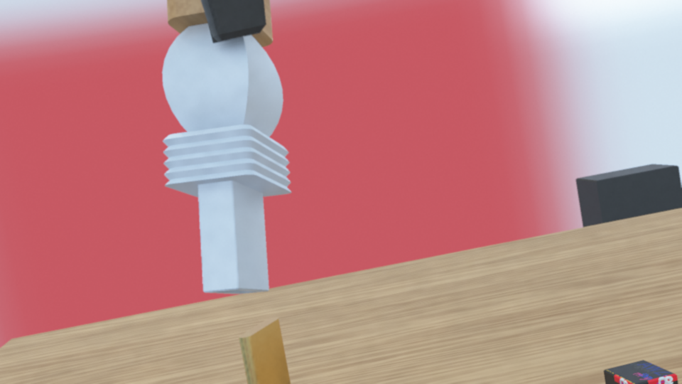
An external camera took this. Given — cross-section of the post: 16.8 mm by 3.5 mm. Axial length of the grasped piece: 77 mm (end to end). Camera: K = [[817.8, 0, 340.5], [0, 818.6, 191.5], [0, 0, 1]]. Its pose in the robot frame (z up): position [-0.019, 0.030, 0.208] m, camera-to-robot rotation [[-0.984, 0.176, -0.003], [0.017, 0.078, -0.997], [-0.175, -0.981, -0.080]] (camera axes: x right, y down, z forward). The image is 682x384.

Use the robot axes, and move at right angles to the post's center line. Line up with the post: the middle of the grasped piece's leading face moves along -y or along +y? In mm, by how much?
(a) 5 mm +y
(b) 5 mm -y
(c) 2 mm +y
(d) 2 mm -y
b

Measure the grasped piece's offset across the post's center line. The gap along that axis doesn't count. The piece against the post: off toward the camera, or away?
toward the camera

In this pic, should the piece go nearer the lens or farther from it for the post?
Farther

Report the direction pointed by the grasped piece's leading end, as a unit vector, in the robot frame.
[0.10, 0.24, -0.97]

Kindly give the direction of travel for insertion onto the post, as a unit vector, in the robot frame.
[0.00, 0.00, -1.00]

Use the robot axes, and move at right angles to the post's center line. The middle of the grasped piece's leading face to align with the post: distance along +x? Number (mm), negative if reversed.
-3

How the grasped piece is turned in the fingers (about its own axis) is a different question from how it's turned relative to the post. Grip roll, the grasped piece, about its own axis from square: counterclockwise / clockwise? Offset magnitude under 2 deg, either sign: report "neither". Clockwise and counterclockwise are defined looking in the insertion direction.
clockwise

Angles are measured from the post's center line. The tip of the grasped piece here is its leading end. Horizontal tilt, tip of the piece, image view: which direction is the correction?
Right

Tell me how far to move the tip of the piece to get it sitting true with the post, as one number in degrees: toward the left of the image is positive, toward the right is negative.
-7.3°

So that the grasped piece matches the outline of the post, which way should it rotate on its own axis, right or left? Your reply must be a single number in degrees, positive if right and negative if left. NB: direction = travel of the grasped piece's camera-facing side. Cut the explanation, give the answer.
-11.5

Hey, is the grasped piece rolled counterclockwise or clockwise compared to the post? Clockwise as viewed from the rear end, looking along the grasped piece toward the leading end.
counterclockwise

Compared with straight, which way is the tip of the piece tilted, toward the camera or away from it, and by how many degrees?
Toward the camera, 13.0°

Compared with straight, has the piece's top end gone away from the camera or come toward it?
Away

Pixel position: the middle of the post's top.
(259, 327)

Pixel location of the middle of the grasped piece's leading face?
(237, 291)

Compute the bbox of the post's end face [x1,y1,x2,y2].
[236, 317, 280, 337]

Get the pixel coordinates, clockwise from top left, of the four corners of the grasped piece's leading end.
(202, 292), (238, 289), (269, 291), (236, 294)

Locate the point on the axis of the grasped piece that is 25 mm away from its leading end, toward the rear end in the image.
(231, 188)

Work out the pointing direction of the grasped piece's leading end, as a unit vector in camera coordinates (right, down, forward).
[0.08, 0.98, -0.16]

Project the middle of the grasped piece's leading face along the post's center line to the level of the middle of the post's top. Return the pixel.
(245, 333)

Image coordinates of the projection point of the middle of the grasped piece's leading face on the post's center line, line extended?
(251, 286)
